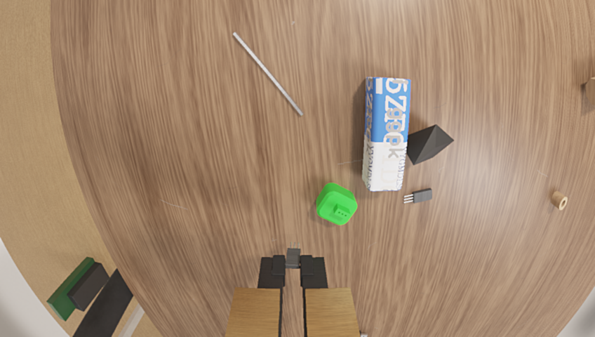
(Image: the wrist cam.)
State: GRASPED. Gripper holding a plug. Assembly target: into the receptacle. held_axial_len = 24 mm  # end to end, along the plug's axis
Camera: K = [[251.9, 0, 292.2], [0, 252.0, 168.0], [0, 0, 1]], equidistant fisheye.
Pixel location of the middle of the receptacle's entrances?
(342, 214)
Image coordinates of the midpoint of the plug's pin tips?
(294, 242)
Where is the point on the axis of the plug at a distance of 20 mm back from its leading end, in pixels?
(292, 262)
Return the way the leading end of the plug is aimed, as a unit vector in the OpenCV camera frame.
[0.07, -0.38, 0.92]
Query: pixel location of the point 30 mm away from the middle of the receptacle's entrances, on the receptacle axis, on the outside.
(348, 242)
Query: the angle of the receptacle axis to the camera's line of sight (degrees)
32.6 degrees
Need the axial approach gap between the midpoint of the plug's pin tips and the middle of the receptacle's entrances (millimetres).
4.7 mm
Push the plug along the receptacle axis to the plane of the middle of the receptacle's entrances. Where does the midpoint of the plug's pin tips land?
(295, 238)
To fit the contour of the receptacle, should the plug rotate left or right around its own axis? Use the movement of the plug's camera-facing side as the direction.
right
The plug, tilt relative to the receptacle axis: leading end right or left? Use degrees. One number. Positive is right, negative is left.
0.8
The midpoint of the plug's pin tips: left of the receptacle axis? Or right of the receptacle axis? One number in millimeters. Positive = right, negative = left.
-32.9
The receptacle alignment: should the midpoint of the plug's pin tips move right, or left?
right
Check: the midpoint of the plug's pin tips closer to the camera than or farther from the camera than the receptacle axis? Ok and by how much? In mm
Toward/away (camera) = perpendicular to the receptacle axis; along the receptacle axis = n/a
farther, 17.7 mm
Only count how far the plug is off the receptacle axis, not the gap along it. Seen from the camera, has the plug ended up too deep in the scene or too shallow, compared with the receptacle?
Too deep
